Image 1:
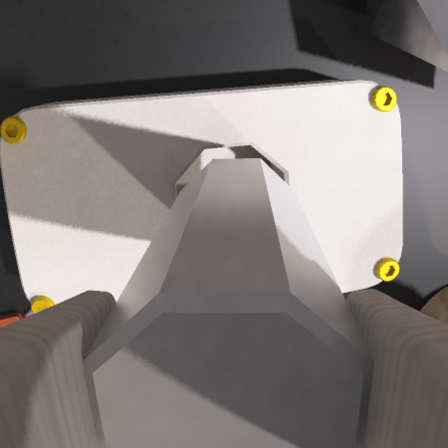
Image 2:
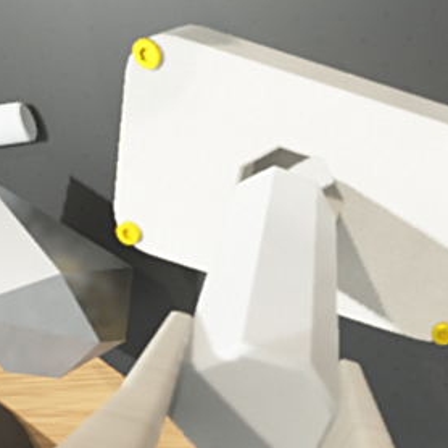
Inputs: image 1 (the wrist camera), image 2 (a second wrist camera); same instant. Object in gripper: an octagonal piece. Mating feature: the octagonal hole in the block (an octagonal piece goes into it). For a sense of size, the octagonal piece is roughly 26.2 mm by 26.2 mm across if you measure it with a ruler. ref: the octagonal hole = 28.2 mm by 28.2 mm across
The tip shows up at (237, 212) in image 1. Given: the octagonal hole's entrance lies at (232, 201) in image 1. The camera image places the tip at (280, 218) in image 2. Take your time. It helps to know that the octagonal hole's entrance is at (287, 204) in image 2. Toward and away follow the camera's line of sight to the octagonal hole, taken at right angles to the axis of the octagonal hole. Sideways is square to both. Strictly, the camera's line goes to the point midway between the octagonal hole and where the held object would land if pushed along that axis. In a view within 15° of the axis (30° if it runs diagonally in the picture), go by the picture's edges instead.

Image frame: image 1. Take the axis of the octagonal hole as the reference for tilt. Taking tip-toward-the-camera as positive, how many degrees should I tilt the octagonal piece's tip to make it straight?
4.0 degrees
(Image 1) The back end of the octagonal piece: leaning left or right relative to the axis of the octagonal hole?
left
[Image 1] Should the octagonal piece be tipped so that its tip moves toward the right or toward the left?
Its tip should move toward the left.
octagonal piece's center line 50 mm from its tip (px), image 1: (232, 311)
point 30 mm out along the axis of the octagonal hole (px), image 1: (251, 241)
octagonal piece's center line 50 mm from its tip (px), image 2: (263, 333)
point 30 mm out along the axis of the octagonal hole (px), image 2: (263, 251)
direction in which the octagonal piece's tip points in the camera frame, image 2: [0.04, -0.60, 0.80]
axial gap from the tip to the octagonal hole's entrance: 10.0 mm
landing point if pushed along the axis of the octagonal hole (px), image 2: (287, 204)
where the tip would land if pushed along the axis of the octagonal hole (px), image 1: (232, 201)
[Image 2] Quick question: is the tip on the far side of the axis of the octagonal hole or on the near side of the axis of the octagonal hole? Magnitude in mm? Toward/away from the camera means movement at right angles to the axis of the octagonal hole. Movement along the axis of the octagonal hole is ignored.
0.0 mm
